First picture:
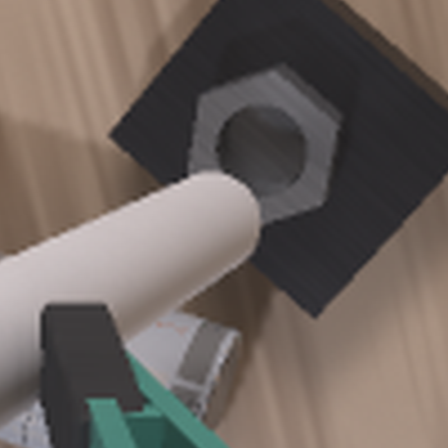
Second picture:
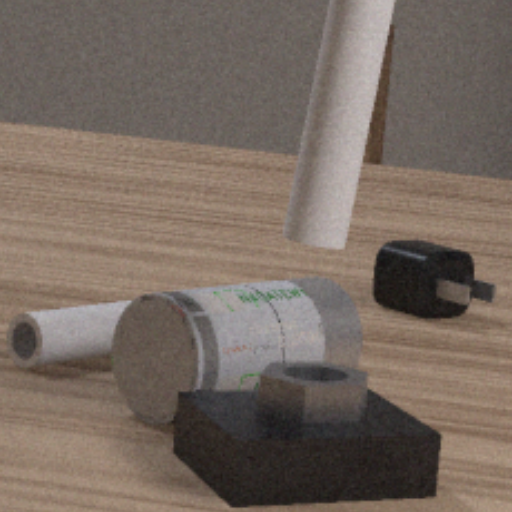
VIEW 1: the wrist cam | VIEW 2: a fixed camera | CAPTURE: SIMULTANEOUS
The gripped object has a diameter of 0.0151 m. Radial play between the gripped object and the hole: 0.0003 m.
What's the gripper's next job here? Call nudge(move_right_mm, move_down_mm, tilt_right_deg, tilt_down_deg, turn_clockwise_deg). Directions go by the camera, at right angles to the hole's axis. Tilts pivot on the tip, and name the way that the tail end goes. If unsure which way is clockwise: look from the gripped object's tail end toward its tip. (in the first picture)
nudge(1.7, -5.0, 3, 5, 0)
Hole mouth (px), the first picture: (261, 150)
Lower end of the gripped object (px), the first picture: (212, 221)
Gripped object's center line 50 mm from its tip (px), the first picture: (105, 282)
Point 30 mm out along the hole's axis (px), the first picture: (225, 190)
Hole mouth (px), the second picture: (315, 373)
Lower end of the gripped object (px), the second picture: (313, 241)
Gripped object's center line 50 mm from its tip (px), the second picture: (355, 35)
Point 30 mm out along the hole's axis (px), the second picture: (327, 247)
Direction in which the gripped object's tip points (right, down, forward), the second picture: [-0.20, 0.98, 0.00]
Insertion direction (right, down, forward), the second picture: [-0.10, 0.99, 0.02]
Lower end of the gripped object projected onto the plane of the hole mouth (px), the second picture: (301, 368)
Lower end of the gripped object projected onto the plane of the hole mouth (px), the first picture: (250, 178)
